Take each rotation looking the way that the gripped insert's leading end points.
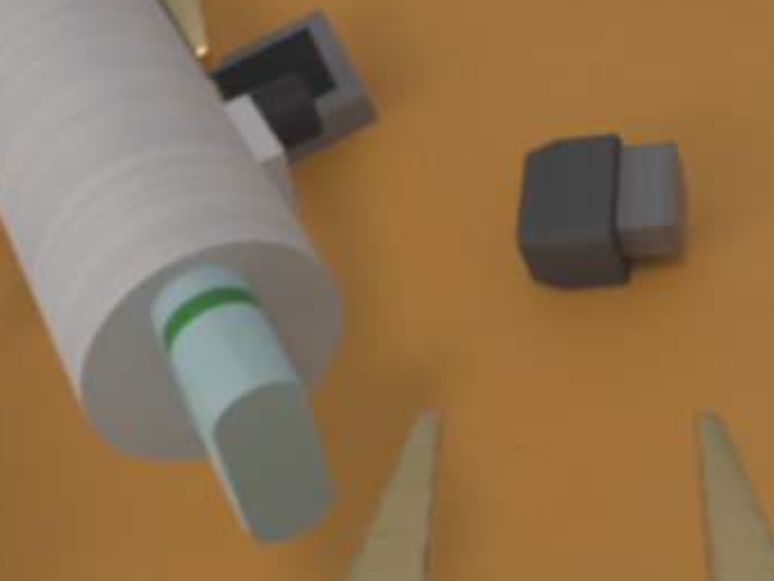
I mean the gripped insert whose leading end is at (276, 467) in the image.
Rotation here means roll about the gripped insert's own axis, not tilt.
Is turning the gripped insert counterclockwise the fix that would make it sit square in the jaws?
No
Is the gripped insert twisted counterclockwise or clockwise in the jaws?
Counterclockwise
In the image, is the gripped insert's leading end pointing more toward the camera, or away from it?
Toward
